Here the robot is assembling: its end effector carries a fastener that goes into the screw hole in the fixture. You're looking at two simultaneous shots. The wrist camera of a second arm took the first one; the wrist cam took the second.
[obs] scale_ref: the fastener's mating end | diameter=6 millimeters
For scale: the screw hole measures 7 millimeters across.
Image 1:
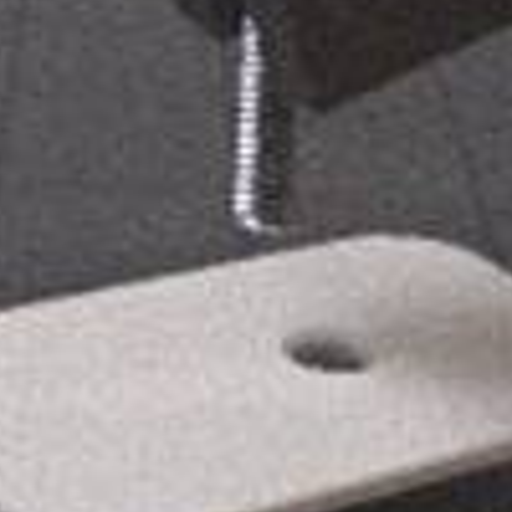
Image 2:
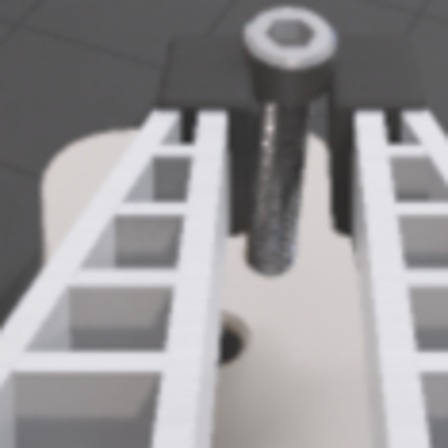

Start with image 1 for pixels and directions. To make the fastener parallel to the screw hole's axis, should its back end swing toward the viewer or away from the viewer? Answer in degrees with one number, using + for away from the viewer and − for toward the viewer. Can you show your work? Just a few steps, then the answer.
If it were straight, the fastener would be seen about 67° from end-on
It's seen about 70° from end-on
Its back end leans 70 - 67 = 3° away from the viewer, so its leading end points toward the viewer
Final answer: -3
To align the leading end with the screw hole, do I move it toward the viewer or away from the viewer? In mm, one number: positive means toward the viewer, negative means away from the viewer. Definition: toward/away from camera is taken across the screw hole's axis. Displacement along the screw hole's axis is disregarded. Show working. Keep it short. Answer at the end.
Image 1: leading end at [271, 220], screw hole at [331, 350]
Image 2: leading end at [269, 259], screw hole at [213, 338]
Let g be the gap along the axis, d the offset away from image 1's camera, and s the offset to the right in image 1
s ≈ -6.0 mm
In image 1 it looks 10.0 mm out along the axis: 0.9 g + 0.44 d + 0.01 s = 10.0
In image 2 it looks 6.5 mm across the axis (right is positive): 0.83 d - 0.55 s = 6.5
Solving: g = 9.3 mm, d = 3.9 mm
Final answer: 3.9
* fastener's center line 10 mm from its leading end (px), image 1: [278, 104]
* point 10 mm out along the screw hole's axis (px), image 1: [343, 239]
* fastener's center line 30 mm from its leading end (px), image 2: [289, 51]
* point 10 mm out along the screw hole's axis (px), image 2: [211, 276]
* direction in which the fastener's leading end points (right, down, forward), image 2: [-0.07, 0.82, 0.57]
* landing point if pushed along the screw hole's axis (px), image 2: [269, 316]
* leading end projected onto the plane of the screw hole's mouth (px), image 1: [261, 322]
